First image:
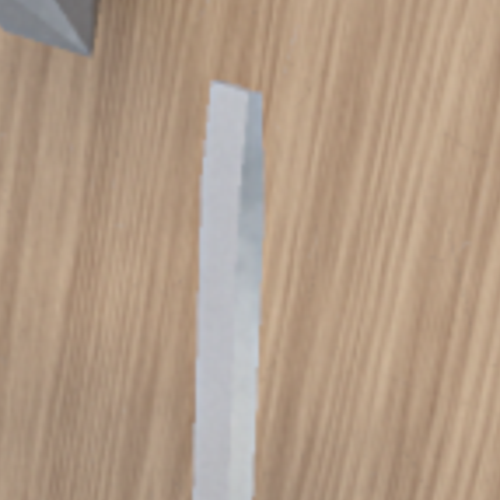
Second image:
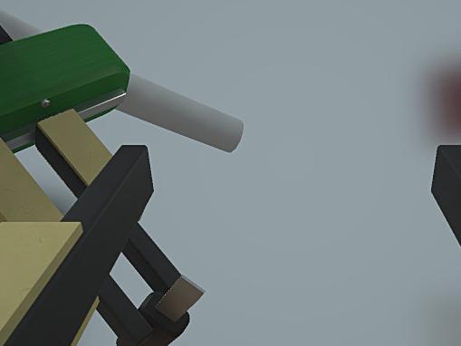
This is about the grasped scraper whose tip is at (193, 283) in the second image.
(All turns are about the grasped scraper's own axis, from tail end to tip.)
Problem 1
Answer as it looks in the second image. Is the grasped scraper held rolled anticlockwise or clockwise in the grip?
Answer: Anticlockwise

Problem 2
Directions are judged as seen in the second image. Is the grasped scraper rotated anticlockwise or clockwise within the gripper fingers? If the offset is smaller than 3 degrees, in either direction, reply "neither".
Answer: Anticlockwise
